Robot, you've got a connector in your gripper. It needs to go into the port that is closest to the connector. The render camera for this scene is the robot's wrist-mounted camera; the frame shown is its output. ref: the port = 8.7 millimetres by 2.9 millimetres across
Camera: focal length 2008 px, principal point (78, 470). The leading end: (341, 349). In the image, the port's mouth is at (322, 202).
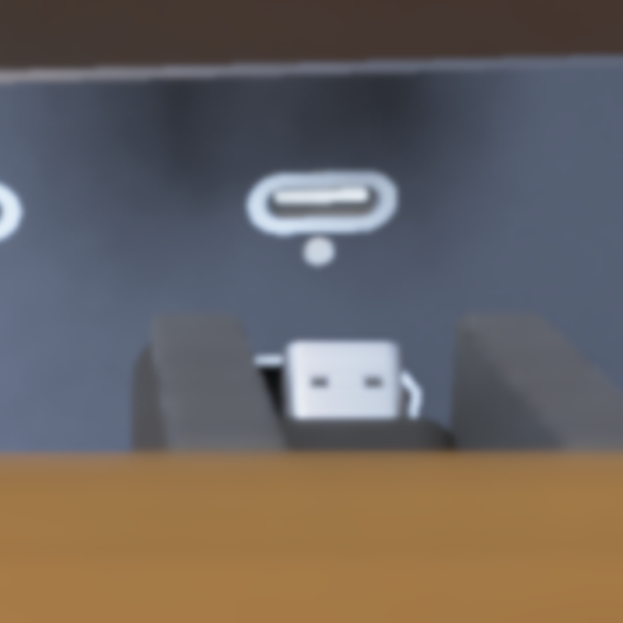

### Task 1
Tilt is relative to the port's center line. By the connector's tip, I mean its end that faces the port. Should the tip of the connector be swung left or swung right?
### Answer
It should be swung left.
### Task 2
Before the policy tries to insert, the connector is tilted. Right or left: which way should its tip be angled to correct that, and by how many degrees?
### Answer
Left, 7 degrees
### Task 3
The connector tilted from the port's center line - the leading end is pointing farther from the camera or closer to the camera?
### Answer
closer
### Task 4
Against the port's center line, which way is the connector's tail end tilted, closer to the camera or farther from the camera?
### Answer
farther
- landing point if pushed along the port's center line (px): (318, 243)
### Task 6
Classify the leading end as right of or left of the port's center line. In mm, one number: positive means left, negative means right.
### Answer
1.0
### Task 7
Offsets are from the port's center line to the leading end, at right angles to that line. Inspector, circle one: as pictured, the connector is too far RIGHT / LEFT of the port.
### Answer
Left
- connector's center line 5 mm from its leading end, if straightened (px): (351, 395)
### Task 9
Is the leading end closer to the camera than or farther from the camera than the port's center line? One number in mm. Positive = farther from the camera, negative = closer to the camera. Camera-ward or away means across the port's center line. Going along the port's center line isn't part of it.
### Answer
3.5
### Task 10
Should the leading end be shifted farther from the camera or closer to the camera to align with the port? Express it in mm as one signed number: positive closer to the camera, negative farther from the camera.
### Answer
3.5
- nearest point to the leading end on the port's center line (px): (346, 308)
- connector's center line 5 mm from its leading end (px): (345, 412)
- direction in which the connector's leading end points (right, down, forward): [0.00, -0.89, 0.45]
